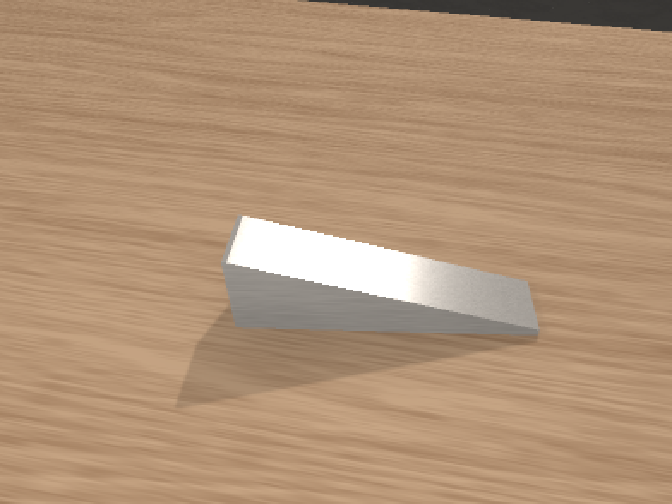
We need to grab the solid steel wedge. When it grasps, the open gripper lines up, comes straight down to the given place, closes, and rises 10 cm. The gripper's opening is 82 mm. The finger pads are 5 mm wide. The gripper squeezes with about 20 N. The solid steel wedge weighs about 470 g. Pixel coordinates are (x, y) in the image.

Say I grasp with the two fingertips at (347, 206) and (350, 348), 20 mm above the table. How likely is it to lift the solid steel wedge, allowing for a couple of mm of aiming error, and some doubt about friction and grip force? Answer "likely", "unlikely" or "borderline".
borderline
